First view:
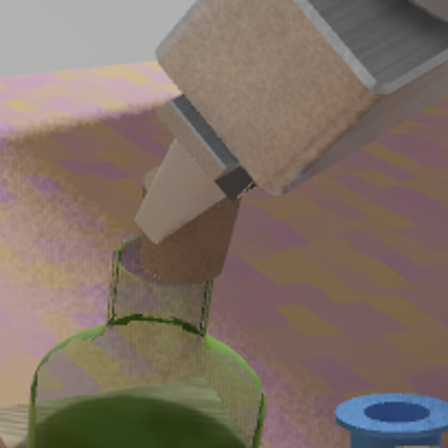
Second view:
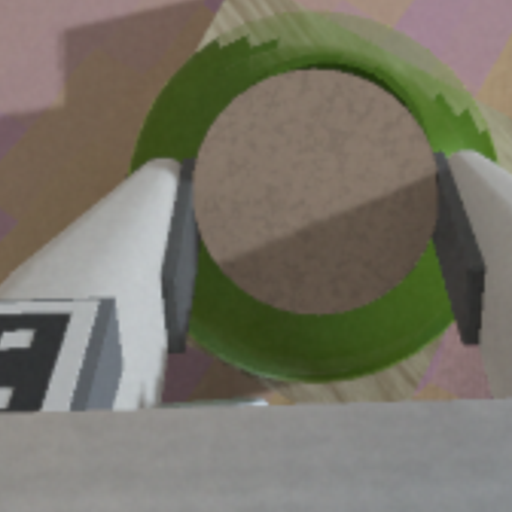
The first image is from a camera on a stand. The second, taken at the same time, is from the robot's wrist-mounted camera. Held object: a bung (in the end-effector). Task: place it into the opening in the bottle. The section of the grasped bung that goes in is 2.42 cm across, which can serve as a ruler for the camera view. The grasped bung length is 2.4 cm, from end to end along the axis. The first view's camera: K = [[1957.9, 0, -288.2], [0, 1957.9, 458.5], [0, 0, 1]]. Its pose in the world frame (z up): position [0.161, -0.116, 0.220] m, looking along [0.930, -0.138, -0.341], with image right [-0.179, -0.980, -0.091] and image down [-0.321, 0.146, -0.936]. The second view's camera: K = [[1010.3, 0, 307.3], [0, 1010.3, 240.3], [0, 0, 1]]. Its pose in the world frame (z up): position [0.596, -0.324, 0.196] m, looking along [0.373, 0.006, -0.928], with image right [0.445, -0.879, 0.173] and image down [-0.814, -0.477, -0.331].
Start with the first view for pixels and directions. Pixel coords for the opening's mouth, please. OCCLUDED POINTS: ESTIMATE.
(164, 258)

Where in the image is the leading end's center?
(182, 263)

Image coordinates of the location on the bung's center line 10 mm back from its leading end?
(186, 230)

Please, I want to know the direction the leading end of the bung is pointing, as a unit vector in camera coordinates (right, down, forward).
[0.02, 0.82, 0.58]

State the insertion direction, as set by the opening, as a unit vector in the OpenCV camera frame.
[0.03, 0.79, 0.61]

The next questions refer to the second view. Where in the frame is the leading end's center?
(304, 216)

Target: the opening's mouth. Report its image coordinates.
(328, 155)

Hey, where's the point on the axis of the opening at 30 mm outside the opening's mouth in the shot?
(342, 111)

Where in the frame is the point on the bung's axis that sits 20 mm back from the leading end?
(314, 195)

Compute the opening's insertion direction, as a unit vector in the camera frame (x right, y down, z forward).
[-0.03, 0.07, 1.00]

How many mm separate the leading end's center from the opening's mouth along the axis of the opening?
4 mm

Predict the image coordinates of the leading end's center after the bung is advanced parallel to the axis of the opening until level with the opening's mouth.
(303, 218)

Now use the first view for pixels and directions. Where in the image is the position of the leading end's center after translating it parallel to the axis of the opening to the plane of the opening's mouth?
(180, 274)

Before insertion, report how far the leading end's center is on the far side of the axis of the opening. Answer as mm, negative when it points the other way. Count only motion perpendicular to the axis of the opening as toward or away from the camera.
-8

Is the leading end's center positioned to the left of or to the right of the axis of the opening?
Right
